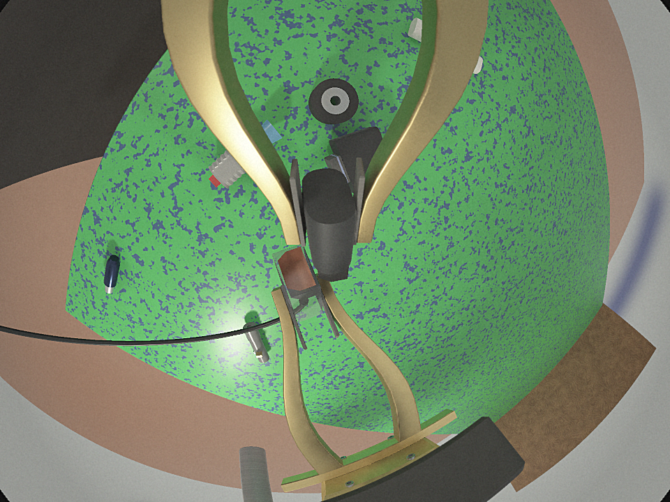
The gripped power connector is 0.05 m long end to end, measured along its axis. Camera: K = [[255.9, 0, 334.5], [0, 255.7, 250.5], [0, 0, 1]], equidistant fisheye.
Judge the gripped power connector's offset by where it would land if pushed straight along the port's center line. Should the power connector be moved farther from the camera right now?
No
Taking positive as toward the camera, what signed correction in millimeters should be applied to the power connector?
+2 mm
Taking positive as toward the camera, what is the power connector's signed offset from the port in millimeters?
-2 mm
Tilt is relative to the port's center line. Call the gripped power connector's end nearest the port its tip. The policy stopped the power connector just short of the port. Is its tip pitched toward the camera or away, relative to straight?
Its tip is pitched toward the camera.
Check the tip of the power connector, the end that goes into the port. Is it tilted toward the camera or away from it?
Toward the camera
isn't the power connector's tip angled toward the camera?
yes
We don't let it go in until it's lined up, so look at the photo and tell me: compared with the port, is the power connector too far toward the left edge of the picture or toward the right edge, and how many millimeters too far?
Toward the right edge, 18 mm
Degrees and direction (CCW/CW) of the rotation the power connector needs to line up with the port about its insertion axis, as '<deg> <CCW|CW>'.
10.4 CCW
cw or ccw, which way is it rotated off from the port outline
cw
